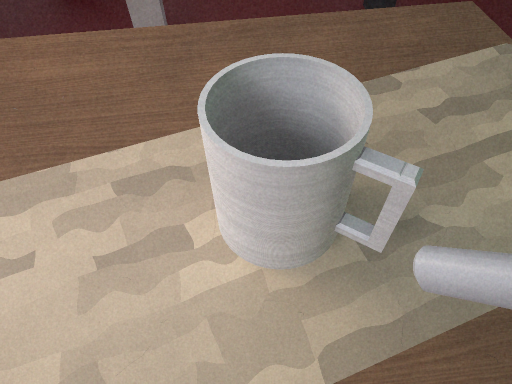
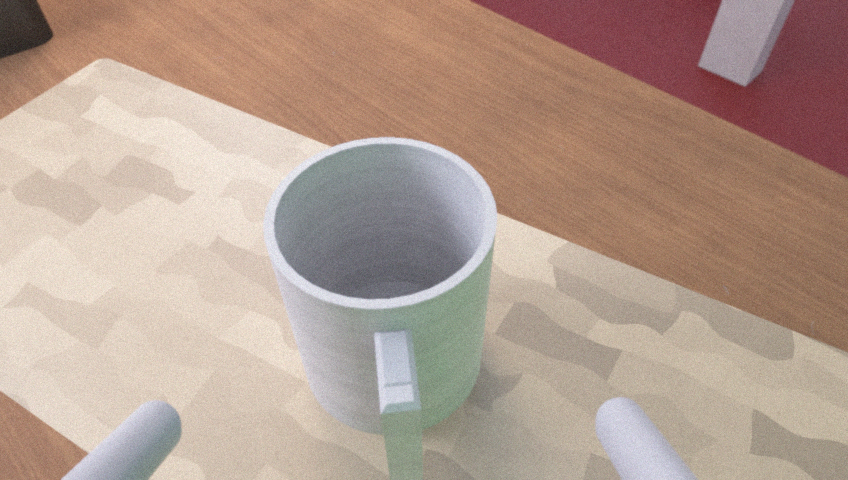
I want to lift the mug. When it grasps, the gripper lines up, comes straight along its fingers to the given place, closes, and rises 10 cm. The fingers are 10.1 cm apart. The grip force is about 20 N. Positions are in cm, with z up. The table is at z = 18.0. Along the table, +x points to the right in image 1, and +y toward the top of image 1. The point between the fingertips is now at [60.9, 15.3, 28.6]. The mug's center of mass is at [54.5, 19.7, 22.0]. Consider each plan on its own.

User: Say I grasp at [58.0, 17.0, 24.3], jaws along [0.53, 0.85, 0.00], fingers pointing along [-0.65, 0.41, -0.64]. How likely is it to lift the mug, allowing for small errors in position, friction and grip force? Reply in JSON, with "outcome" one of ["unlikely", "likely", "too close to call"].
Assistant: {"outcome": "likely"}

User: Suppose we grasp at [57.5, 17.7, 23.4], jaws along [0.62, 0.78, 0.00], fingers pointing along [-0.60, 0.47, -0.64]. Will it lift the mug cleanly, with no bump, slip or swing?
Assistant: Yes

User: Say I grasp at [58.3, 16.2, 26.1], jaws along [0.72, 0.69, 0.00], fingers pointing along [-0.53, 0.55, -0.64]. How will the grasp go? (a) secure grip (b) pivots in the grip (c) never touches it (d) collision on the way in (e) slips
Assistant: e

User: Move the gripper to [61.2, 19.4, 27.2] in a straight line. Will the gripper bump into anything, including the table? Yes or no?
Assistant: No

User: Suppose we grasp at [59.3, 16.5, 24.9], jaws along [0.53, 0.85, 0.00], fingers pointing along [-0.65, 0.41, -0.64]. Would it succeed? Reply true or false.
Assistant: true

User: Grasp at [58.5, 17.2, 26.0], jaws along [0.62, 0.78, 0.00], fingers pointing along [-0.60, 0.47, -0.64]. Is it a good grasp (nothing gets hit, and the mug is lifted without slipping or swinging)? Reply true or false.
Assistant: false

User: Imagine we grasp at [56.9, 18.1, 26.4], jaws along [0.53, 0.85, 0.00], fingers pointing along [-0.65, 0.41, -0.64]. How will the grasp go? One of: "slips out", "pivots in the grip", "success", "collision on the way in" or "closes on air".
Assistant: slips out

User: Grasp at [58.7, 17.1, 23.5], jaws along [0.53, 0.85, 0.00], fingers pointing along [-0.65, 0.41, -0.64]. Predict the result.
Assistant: It's held firmly, and lifts cleanly.

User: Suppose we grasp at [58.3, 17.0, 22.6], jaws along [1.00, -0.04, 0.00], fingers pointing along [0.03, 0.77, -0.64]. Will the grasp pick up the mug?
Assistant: No.

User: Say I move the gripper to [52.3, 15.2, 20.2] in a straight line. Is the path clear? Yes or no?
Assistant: No
